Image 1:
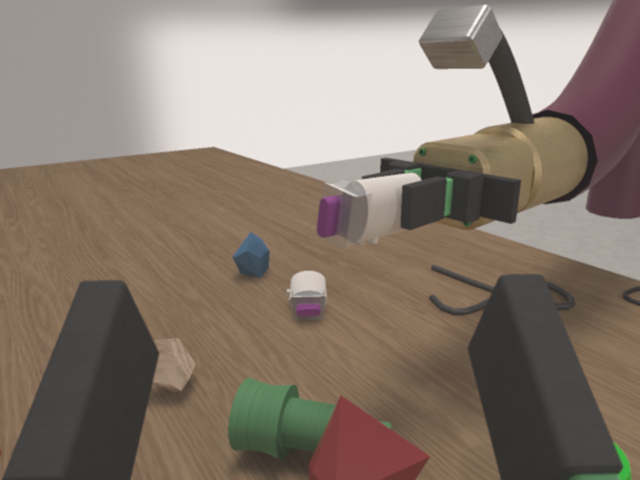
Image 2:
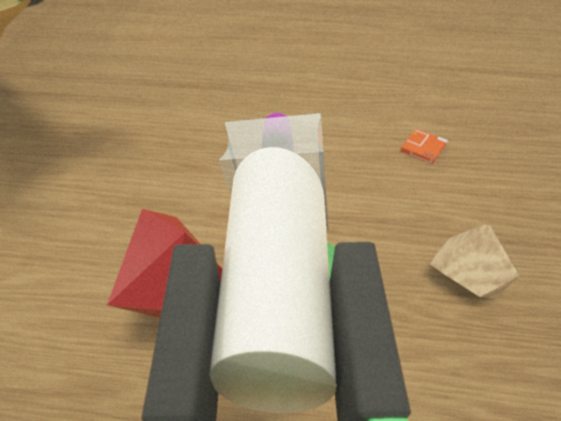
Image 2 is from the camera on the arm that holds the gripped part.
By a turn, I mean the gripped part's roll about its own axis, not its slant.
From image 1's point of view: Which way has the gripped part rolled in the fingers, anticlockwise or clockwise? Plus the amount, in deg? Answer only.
7° clockwise
